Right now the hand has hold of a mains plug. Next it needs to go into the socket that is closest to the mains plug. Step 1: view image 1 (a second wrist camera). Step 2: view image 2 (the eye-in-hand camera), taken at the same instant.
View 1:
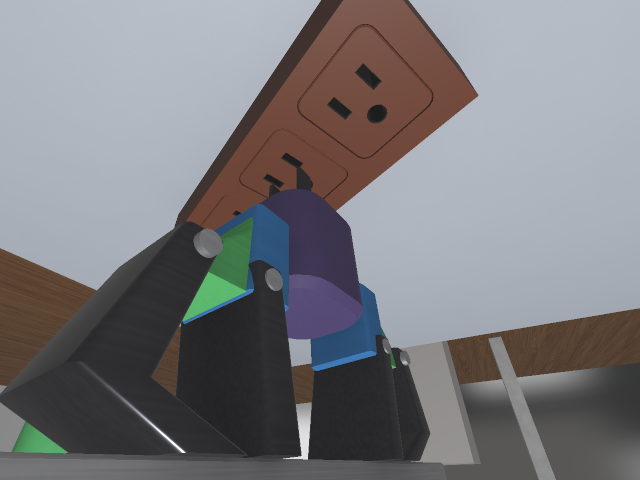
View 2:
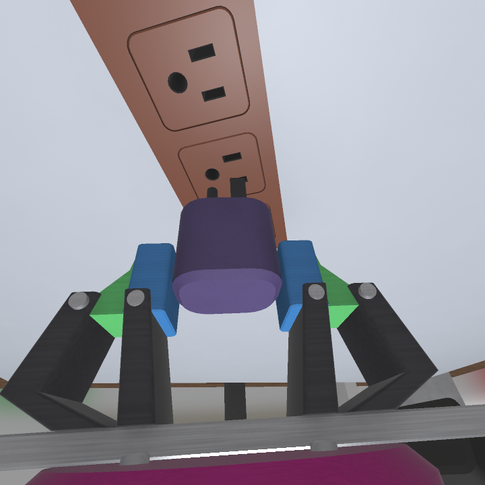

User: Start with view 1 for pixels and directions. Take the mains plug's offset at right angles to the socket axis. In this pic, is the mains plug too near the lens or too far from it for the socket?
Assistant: Too near
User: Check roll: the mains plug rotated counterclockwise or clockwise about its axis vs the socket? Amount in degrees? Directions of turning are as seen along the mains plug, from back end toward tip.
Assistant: Clockwise, 14 degrees
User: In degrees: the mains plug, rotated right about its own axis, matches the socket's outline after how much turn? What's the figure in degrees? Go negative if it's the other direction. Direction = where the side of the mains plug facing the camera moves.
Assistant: -14
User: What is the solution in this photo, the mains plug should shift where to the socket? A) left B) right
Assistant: A
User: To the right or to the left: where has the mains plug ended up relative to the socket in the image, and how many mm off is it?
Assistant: To the right, 2.2 mm
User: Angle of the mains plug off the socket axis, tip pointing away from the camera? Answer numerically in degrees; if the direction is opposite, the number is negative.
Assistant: 2
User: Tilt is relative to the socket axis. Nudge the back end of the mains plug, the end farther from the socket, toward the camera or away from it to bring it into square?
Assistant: Away from it
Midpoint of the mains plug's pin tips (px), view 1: [298, 189]
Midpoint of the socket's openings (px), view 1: [293, 177]
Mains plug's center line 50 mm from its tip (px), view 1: [301, 310]
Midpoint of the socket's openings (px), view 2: [224, 171]
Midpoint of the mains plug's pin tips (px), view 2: [225, 190]
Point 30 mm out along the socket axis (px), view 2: [224, 218]
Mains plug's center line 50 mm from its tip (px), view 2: [227, 292]
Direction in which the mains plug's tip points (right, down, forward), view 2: [-0.05, -0.79, 0.60]
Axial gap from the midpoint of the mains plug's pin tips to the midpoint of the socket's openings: 9.2 mm
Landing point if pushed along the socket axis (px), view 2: [225, 177]
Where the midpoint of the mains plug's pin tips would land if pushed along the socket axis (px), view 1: [298, 173]
